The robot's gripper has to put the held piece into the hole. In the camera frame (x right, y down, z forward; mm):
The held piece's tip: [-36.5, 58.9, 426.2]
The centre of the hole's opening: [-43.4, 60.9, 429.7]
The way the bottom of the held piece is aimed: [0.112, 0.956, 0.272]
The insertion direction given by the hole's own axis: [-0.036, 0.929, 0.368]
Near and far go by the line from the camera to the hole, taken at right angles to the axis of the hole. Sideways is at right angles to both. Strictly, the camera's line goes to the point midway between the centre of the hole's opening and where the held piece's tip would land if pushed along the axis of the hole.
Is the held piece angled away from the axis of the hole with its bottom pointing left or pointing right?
Right
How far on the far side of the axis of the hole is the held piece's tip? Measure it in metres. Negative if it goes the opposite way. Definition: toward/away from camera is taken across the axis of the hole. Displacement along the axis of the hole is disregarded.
-0.003
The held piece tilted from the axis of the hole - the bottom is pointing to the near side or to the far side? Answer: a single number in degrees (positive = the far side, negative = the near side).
-6
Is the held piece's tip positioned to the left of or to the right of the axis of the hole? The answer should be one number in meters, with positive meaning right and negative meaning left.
0.007
